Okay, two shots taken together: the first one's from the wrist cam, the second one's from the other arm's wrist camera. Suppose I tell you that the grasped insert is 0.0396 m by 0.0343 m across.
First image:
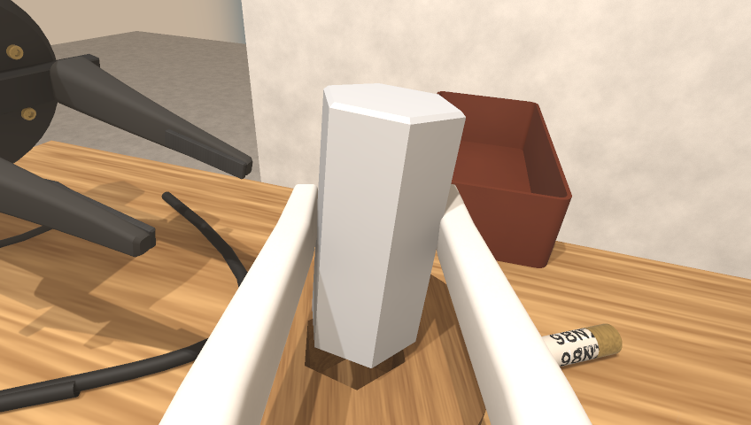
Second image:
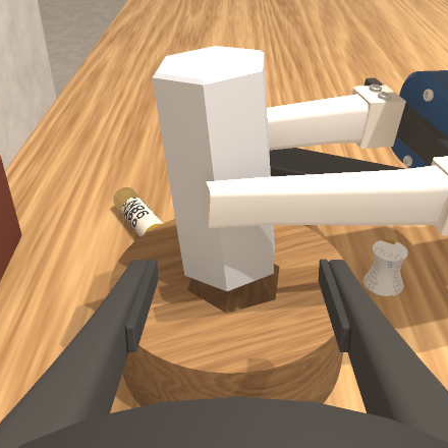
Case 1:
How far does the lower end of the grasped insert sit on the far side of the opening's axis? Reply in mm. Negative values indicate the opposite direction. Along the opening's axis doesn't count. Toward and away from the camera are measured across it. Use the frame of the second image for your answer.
2.0
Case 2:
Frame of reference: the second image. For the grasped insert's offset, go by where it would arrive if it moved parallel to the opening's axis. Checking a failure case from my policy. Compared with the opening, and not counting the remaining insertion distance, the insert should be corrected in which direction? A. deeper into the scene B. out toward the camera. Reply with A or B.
B
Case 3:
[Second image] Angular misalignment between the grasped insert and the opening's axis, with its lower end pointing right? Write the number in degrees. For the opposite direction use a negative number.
5
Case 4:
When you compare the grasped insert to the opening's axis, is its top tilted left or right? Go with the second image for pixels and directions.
left
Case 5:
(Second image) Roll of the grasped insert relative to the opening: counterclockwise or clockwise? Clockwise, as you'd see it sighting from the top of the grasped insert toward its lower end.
counterclockwise
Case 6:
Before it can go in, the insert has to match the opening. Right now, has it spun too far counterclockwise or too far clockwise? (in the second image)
counterclockwise
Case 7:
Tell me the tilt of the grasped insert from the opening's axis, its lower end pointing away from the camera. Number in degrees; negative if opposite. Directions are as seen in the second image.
-2
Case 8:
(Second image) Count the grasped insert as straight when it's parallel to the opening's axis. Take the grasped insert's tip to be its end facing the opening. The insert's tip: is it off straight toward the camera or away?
Toward, by 2°.
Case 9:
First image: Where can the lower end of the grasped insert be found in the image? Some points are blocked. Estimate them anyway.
[361, 325]
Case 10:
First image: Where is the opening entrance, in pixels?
[354, 340]
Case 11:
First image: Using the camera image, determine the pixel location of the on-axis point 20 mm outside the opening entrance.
[356, 300]
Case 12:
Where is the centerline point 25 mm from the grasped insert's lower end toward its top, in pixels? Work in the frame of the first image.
[369, 268]
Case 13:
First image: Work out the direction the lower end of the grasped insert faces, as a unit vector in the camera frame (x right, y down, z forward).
[-0.12, 0.87, 0.47]
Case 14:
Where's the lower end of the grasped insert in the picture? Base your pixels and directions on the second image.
[231, 261]
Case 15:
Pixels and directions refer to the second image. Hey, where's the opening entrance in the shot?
[234, 278]
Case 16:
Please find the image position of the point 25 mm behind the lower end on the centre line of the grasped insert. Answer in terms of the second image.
[225, 207]
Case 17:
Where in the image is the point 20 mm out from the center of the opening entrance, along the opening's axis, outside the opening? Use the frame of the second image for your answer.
[234, 238]
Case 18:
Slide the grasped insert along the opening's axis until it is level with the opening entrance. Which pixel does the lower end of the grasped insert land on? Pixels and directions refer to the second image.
[231, 274]
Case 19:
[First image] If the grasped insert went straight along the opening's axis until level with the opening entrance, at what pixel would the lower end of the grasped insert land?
[360, 338]
